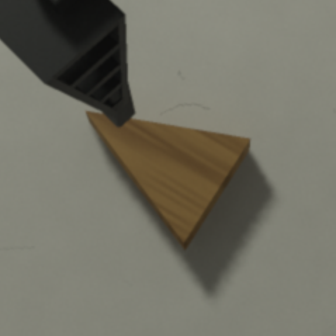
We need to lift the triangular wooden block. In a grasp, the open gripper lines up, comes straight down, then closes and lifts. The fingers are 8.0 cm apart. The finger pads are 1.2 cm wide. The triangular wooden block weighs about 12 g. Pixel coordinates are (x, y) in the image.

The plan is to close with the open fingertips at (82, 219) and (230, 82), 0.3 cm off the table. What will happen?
It's held firmly, and lifts cleanly.
